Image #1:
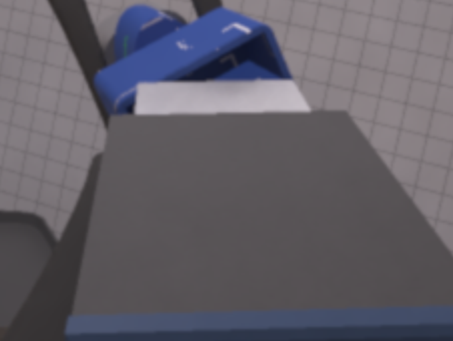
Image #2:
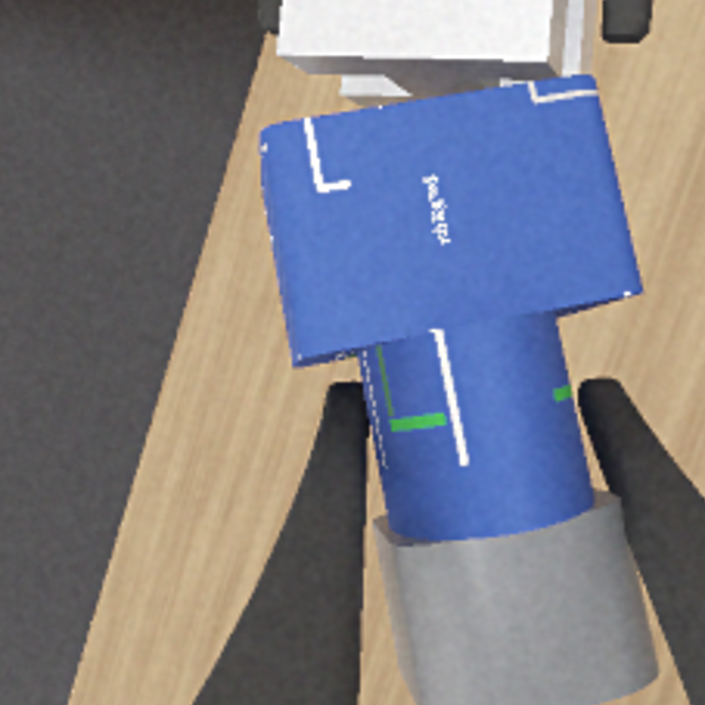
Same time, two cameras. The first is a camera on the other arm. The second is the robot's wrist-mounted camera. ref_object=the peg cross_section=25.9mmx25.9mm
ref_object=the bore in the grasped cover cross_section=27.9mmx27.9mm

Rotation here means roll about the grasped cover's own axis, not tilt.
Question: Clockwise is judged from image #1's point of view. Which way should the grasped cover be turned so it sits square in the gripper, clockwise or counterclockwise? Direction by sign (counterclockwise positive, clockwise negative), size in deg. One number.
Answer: -6
